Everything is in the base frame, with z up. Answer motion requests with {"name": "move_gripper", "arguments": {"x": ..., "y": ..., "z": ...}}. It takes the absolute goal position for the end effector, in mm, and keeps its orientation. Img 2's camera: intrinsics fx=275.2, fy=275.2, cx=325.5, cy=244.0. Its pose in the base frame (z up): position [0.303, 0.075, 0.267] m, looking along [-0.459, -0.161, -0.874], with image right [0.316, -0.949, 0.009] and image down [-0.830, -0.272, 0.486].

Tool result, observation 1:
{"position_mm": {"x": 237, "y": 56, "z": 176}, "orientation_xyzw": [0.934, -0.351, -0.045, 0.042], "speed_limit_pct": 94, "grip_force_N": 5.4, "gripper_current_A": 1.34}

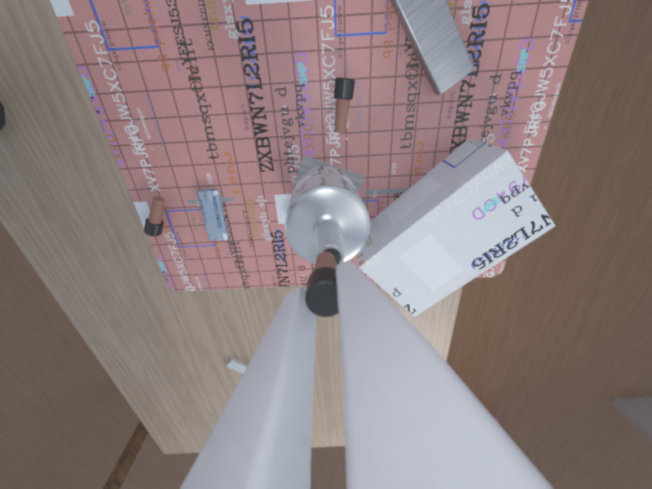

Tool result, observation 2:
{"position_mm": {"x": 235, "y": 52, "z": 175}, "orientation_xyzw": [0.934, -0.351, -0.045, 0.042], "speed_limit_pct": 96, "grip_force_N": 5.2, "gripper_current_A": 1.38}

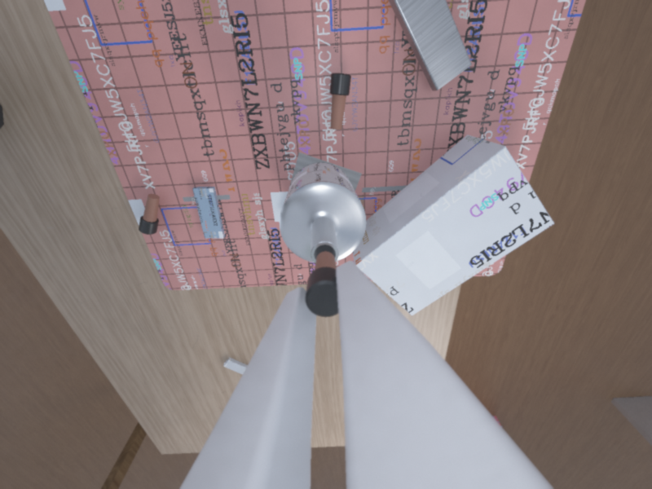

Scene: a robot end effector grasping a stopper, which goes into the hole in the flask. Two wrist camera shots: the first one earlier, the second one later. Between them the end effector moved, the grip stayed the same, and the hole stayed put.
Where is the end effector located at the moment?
{"x": 235, "y": 52, "z": 175}

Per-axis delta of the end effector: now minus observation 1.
{"x": -2, "y": -4, "z": -1}
